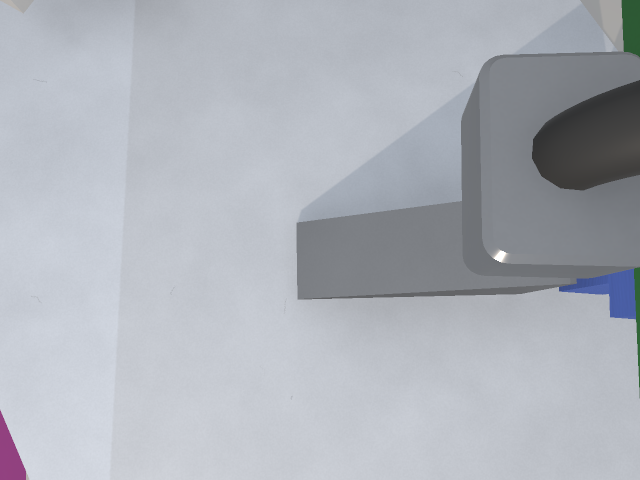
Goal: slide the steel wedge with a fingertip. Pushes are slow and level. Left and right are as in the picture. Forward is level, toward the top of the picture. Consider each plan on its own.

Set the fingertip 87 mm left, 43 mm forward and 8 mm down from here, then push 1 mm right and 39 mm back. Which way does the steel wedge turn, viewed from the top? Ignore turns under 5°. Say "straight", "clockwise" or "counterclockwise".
counterclockwise

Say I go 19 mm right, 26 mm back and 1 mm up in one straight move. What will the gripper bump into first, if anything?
Nothing

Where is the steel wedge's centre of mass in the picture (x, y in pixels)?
(448, 251)

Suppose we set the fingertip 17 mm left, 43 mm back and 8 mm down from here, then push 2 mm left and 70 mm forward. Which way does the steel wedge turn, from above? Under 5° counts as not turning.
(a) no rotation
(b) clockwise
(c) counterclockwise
c

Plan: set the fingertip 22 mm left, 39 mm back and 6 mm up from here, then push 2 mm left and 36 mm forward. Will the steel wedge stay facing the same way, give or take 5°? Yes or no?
No
